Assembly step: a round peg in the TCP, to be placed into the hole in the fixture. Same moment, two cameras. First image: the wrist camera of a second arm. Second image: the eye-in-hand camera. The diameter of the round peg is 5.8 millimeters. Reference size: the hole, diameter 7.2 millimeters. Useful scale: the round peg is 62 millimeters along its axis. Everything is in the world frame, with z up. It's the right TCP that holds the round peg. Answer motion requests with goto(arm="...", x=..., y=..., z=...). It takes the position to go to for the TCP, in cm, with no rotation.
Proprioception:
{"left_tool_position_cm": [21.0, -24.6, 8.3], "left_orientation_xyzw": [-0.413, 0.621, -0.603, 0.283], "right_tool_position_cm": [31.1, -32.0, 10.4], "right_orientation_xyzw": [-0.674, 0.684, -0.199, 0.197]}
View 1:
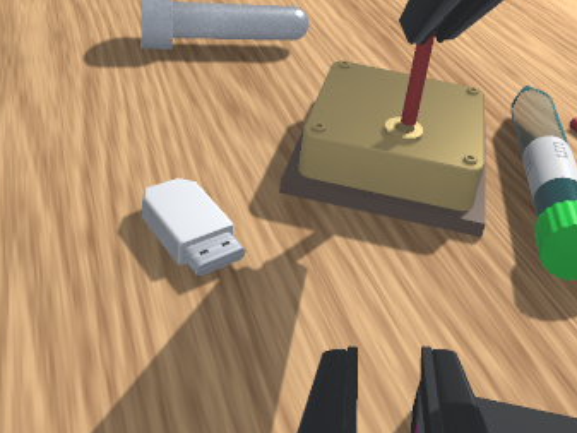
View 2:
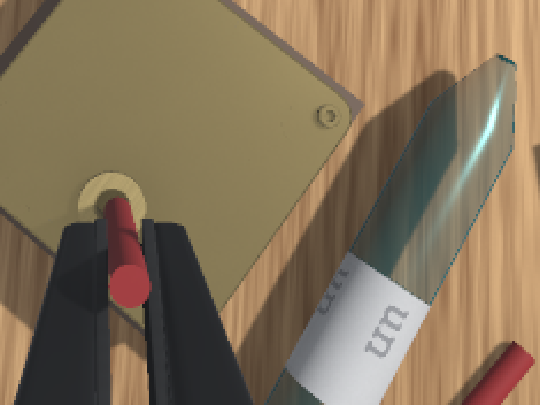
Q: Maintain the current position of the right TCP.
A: goto(arm="right", x=31.1, y=-32.0, z=10.4)

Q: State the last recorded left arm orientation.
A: [-0.413, 0.621, -0.603, 0.283]
